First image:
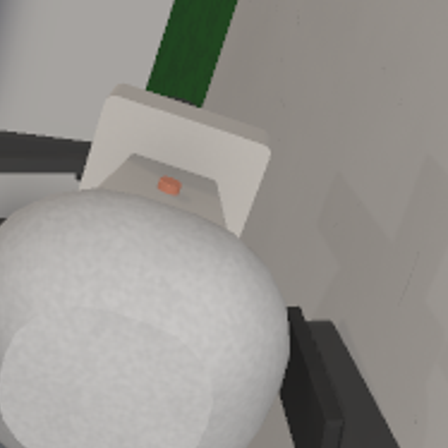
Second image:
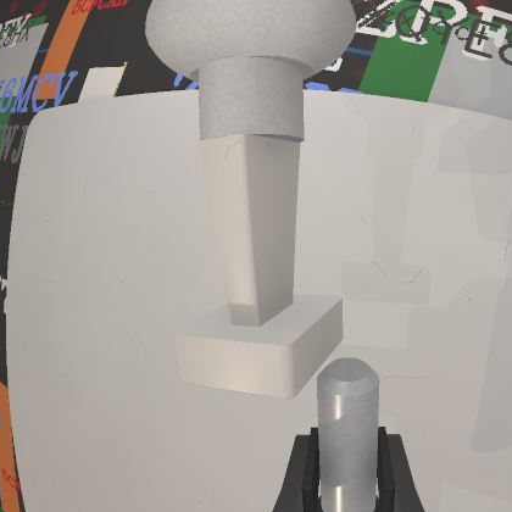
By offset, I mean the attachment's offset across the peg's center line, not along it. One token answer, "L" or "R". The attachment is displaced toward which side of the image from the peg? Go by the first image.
R
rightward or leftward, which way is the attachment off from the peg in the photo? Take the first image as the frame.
rightward
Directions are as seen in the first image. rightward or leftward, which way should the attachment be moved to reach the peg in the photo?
leftward
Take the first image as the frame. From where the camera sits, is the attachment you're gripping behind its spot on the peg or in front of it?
In front
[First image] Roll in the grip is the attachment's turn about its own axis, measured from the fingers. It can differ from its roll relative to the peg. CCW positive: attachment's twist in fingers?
-16°
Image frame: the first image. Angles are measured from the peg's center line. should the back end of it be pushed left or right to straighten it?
right
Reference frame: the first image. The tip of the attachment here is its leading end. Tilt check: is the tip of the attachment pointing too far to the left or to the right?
right
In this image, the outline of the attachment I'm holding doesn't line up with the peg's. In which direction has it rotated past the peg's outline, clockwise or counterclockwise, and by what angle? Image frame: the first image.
Clockwise, 16°.
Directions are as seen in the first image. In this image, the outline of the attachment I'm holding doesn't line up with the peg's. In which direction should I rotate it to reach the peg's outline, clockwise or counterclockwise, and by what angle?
Counterclockwise, 16°.
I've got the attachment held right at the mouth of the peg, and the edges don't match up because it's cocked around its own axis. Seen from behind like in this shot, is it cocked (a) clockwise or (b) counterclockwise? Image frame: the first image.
a
